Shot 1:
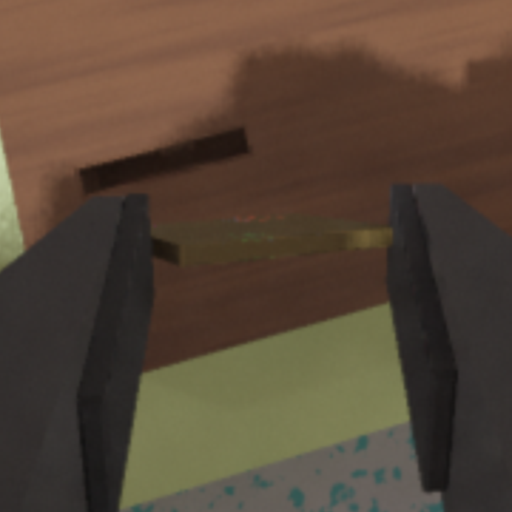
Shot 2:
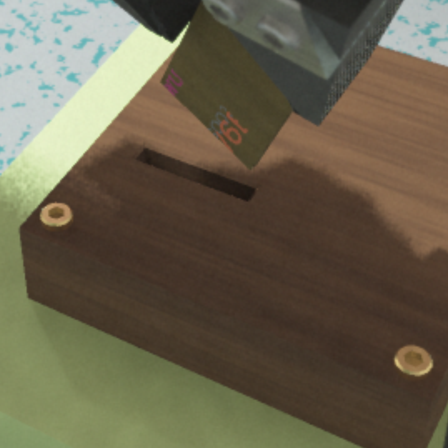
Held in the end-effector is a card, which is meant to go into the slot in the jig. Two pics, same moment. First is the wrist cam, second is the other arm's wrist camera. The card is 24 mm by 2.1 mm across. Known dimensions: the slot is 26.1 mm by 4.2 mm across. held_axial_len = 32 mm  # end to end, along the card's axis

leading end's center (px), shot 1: (209, 227)
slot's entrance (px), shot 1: (164, 160)
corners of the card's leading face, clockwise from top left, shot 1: (117, 226), (294, 213), (294, 228), (117, 243)
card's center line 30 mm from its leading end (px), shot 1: (288, 244)
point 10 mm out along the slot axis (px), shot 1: (155, 166)
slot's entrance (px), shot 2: (194, 171)
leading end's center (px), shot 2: (207, 123)
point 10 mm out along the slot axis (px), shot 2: (195, 135)
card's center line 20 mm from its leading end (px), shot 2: (245, 58)
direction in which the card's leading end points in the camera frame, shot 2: [-0.27, 0.57, 0.77]
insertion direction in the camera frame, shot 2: [0.04, 0.75, 0.66]
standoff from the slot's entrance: 24 mm
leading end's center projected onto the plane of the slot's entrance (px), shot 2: (206, 211)
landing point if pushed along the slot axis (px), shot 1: (224, 205)

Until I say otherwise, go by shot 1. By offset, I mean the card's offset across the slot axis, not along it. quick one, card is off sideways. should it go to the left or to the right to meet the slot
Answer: to the left

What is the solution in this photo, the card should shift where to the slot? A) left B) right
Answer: A

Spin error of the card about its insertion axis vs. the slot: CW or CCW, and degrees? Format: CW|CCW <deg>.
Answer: CW 13

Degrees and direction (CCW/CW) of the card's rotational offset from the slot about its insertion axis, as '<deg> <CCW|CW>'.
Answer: 13 CW

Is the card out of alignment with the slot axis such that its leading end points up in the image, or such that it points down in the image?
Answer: down

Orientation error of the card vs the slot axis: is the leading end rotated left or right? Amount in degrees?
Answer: left, 21°

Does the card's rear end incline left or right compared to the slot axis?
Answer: right

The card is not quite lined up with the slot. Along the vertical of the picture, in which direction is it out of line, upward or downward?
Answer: Downward

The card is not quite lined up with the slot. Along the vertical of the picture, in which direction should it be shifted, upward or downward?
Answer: Upward

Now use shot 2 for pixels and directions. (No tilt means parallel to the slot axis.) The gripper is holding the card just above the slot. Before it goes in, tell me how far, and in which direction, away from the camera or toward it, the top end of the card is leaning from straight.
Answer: 11 degrees, toward the camera
